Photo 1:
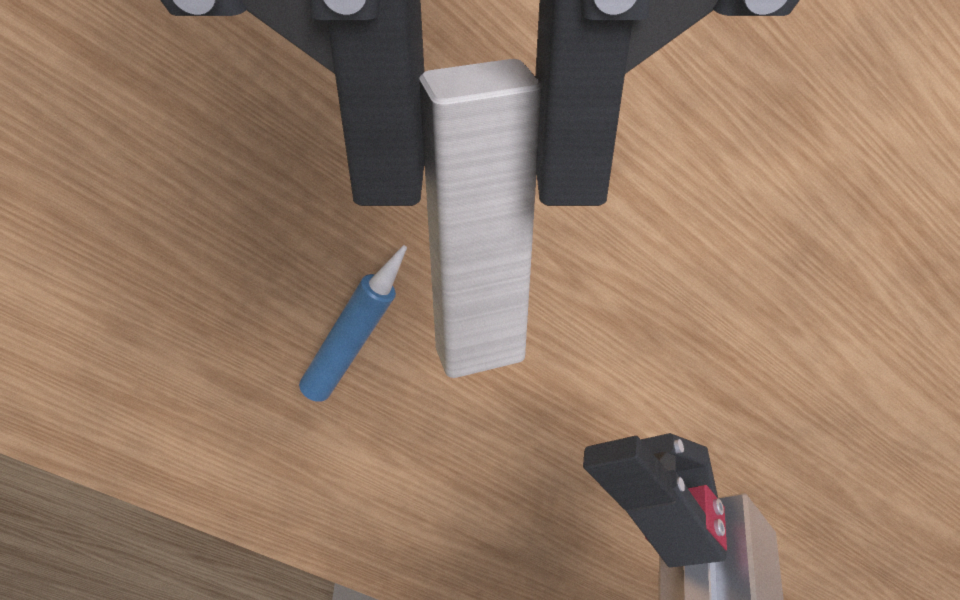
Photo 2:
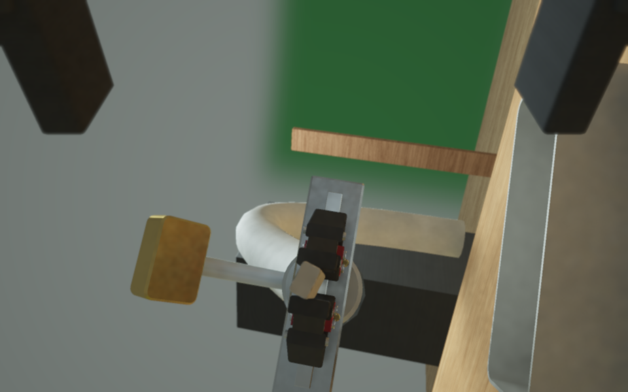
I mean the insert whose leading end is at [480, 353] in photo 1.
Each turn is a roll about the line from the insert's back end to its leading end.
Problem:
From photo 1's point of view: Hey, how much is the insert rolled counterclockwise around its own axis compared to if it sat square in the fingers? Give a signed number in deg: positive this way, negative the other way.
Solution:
17.9

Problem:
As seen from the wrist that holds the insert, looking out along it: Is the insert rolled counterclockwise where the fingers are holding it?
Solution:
yes

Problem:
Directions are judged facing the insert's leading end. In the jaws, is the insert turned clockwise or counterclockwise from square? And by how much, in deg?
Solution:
clockwise, 17.9°

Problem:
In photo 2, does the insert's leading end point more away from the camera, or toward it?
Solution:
toward

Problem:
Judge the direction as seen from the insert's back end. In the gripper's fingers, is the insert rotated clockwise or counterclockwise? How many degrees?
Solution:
counterclockwise, 17.9°
